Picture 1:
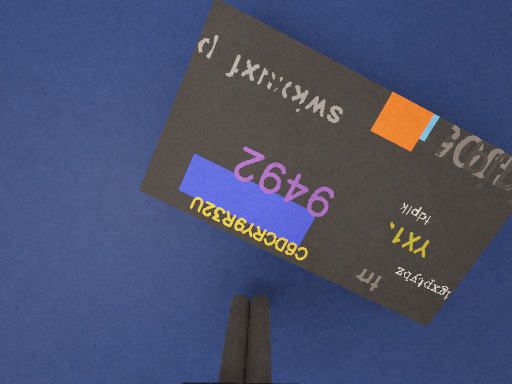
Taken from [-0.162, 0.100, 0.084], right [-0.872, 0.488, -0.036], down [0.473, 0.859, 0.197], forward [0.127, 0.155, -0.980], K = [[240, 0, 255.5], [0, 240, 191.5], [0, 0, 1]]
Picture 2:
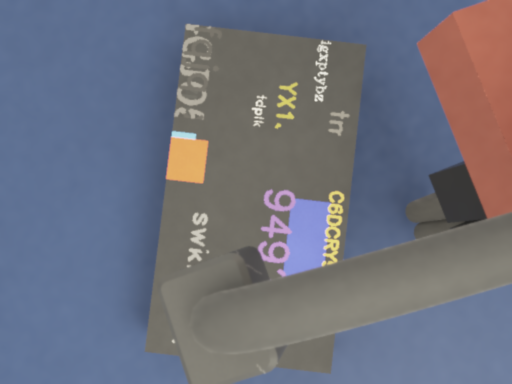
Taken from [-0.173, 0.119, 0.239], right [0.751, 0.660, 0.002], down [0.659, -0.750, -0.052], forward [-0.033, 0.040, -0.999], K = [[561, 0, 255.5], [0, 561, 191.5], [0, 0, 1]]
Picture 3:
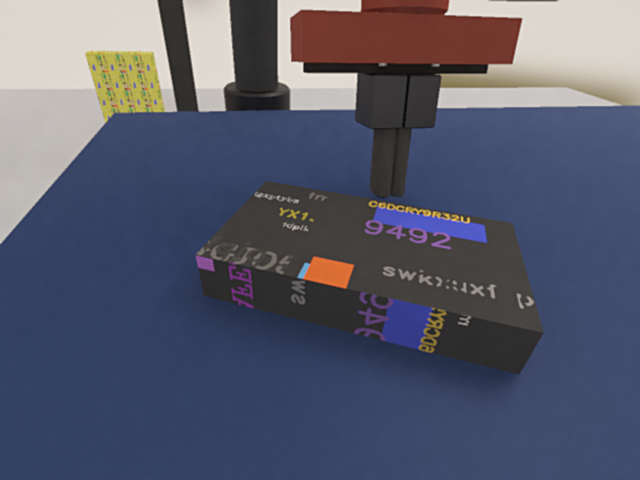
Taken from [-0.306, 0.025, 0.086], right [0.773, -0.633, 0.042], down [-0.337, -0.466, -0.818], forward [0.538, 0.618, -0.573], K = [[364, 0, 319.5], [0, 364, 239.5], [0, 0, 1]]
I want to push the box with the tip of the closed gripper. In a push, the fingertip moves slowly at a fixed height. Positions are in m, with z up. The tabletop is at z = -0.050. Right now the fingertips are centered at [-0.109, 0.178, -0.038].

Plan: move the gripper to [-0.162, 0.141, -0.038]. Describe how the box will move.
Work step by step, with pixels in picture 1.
The push goes from [250, 309] to [303, 213].
In picture 1, it goes mostly up.
The center of mass is at [325, 177].
The push's line passes through the center of mass.
Pushing up, through the center of mass, slides it with almost no turn.
Answer: It slides along with almost no turn.

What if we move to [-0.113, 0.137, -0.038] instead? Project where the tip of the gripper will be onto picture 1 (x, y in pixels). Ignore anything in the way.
[220, 248]

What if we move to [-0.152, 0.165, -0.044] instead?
[304, 254]
